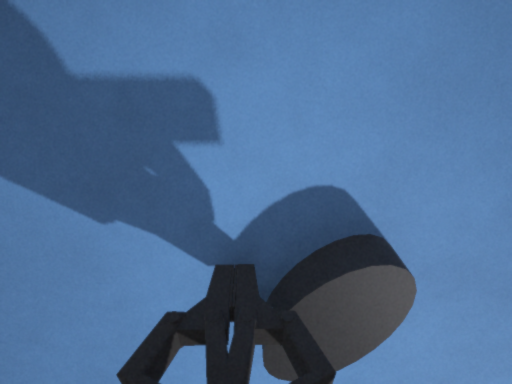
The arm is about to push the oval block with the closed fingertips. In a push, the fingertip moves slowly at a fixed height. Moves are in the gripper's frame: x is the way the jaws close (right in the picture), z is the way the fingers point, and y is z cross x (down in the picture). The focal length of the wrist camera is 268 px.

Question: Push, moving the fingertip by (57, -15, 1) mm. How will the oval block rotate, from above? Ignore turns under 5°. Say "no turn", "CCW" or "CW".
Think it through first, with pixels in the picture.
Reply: The push goes from (235, 272) to (360, 246).
In the picture, it goes mostly right.
The center of mass is at (327, 312). Projected to the push's height, it's at (325, 304).
The push's line passes above the center of mass.
Pushing right, above the center of mass, turns it clockwise.
Answer: CW

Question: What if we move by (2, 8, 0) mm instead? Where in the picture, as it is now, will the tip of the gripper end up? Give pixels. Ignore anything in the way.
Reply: (239, 283)
